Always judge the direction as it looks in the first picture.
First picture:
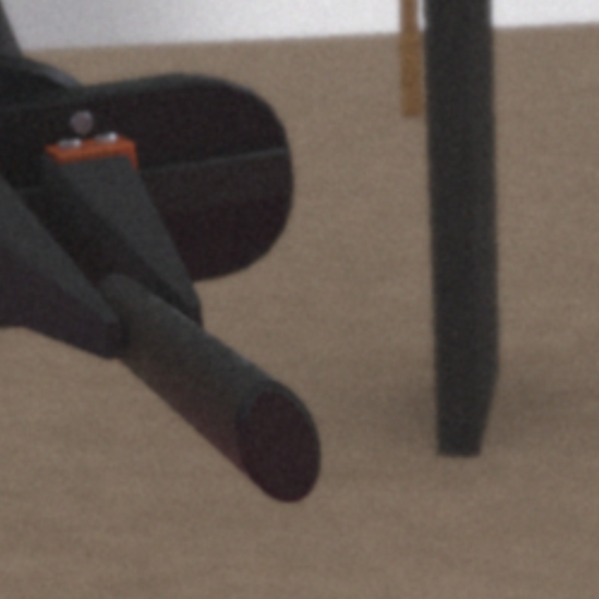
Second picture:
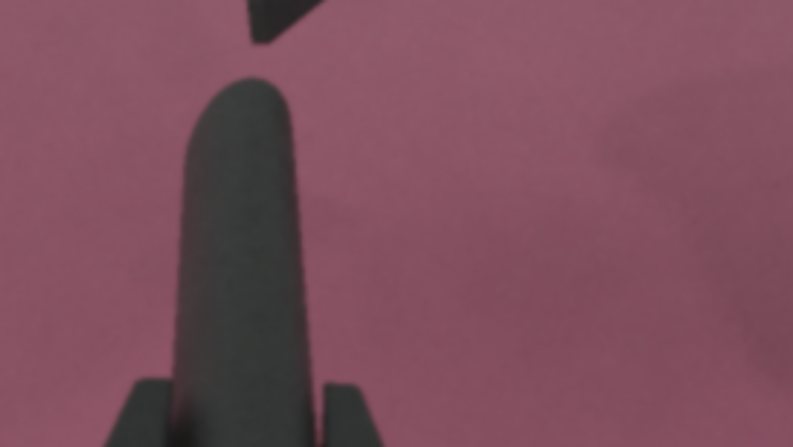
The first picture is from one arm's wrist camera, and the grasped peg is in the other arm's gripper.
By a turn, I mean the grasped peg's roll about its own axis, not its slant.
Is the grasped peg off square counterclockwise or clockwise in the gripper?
counterclockwise
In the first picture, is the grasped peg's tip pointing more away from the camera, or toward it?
toward
